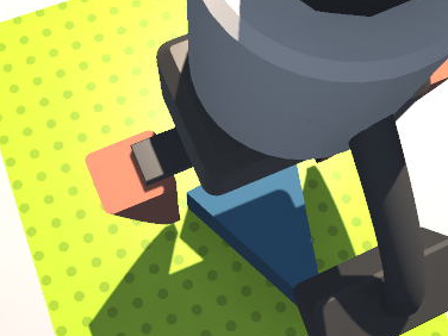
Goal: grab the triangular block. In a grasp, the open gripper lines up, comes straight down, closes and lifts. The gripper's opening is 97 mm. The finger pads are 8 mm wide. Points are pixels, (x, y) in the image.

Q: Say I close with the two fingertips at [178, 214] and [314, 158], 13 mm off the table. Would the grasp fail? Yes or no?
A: No
